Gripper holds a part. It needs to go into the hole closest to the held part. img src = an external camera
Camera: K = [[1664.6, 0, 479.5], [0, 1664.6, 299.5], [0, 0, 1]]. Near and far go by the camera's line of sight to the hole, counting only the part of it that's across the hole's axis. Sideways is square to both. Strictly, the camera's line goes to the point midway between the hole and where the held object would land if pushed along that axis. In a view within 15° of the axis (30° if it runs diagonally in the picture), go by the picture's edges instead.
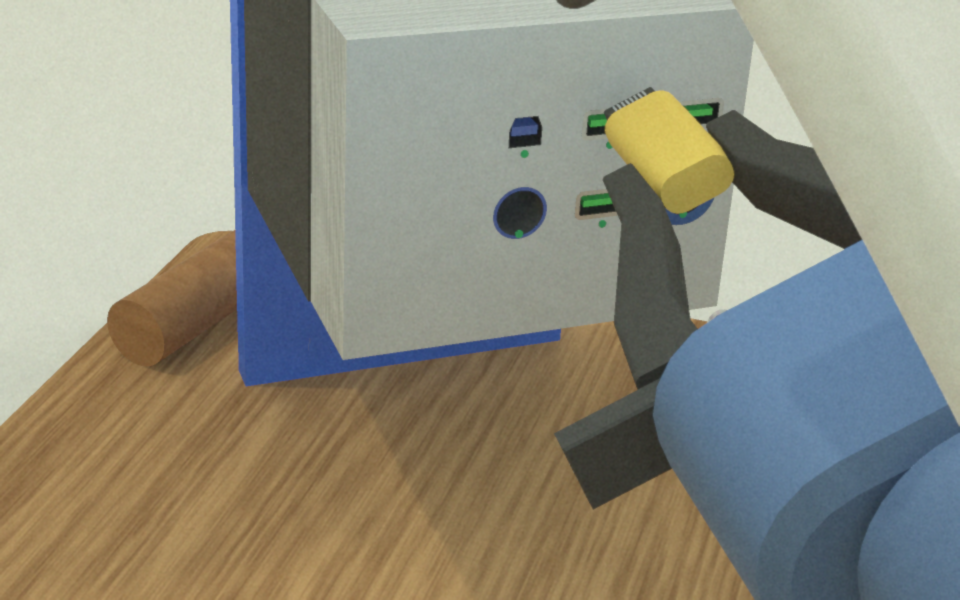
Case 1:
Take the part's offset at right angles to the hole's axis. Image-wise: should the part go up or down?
Down

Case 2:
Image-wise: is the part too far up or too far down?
Too far up

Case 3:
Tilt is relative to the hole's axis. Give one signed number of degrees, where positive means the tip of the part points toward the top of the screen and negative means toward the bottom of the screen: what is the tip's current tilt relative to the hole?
3

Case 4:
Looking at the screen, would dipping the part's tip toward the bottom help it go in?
Yes

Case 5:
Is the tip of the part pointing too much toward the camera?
No

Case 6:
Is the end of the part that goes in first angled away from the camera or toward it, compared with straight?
away

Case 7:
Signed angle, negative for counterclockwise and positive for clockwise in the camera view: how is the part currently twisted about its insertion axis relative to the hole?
-26°
